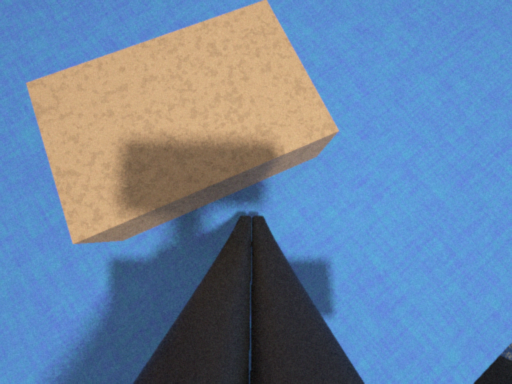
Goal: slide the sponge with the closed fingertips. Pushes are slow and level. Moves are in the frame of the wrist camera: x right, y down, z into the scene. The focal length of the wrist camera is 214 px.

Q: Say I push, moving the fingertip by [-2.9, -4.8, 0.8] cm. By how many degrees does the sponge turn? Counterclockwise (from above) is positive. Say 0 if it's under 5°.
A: 0

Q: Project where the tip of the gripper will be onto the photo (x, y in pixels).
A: [195, 131]

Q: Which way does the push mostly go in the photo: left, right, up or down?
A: up

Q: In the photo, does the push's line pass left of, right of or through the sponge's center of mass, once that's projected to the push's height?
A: Through it
